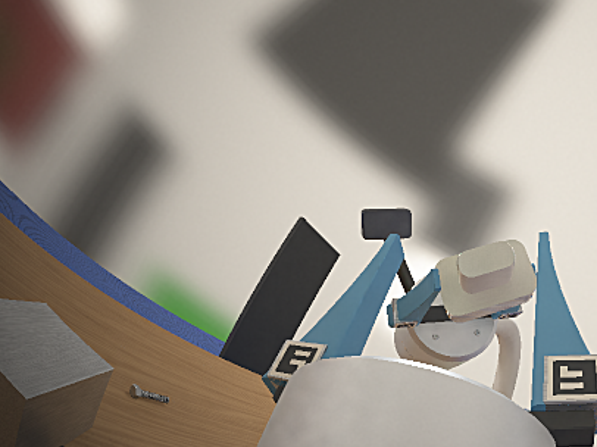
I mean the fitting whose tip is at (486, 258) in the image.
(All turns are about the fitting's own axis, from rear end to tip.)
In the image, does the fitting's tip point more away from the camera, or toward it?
toward
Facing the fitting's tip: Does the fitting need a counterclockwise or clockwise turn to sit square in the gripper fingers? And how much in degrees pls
clockwise, 8°
